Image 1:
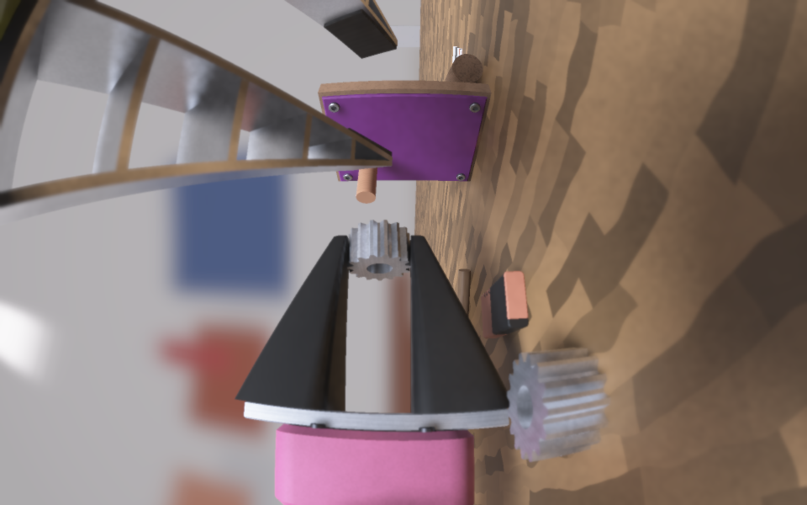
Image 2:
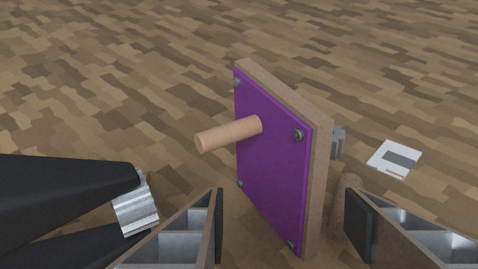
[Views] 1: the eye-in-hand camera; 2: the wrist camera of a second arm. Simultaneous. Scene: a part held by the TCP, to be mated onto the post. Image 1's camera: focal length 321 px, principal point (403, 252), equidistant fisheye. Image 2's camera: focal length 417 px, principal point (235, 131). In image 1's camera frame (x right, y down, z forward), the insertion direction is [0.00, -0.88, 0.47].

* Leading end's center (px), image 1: (379, 235)
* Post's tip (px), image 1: (365, 197)
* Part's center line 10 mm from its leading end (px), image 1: (379, 257)
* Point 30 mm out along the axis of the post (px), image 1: (361, 250)
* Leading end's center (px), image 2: (148, 195)
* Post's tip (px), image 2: (198, 144)
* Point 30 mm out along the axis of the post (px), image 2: (135, 165)
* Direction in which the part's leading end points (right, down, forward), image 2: [0.89, -0.32, 0.33]
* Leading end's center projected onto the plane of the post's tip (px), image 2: (210, 172)
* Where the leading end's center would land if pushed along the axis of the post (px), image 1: (381, 182)

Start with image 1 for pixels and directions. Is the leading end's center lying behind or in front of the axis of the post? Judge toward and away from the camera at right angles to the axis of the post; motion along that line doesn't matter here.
In front

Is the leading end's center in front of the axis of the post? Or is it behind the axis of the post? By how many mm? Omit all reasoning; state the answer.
12.1 mm in front

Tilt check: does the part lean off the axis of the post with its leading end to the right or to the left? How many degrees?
3° left

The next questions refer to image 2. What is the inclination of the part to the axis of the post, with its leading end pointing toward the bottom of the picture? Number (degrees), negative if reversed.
-1
